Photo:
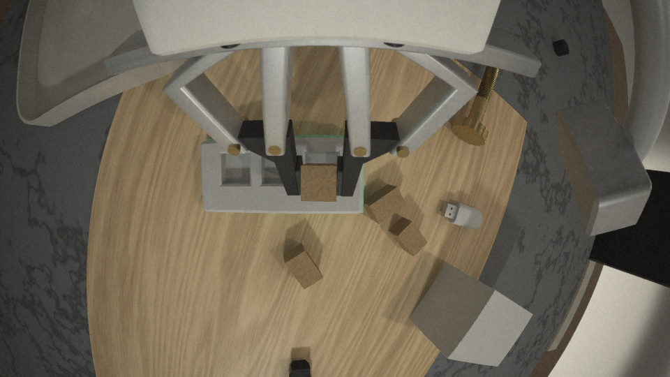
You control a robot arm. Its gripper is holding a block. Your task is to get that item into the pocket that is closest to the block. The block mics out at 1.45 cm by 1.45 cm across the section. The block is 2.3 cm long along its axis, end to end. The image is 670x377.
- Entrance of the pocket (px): (321, 168)
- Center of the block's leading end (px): (321, 178)
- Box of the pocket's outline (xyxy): [304, 151, 337, 184]
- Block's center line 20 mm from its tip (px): (318, 182)
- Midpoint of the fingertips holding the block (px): (320, 187)
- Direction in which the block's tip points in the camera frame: [0.00, -0.14, 0.99]
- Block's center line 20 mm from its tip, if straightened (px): (319, 182)
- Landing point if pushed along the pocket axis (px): (321, 176)
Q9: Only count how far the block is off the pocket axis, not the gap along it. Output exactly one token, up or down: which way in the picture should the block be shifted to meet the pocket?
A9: up
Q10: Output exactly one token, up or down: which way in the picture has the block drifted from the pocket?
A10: down
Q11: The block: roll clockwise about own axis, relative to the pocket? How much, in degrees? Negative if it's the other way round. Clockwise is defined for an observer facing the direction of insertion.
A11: 1
